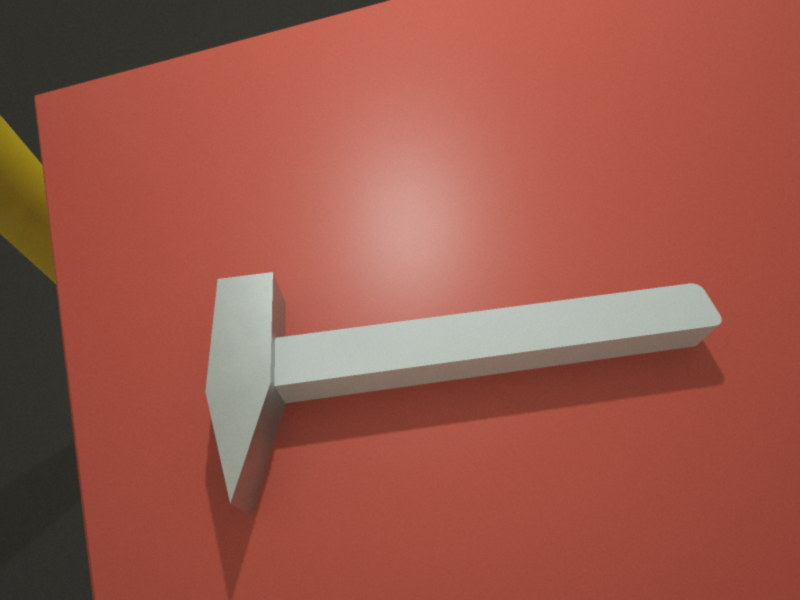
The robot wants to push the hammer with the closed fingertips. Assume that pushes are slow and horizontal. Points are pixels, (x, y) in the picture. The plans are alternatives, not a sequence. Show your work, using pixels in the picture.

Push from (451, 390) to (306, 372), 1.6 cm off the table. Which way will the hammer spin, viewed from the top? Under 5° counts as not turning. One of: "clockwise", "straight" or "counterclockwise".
Center of mass: (278, 361)
Looking along the push, its line passes 0.4 cm left of the center of mass.
The fingertip meets that side 74° from head-on, so it slides along it, and the force ends up right of the center of mass.
That turns it counterclockwise.
Answer: counterclockwise

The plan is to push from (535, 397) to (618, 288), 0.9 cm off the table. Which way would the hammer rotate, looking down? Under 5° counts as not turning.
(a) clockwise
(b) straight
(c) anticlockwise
Center of mass: (278, 361)
Looking along the push, its line passes 11.6 cm right of the center of mass.
Pushing on the right turns it counterclockwise.
Answer: c
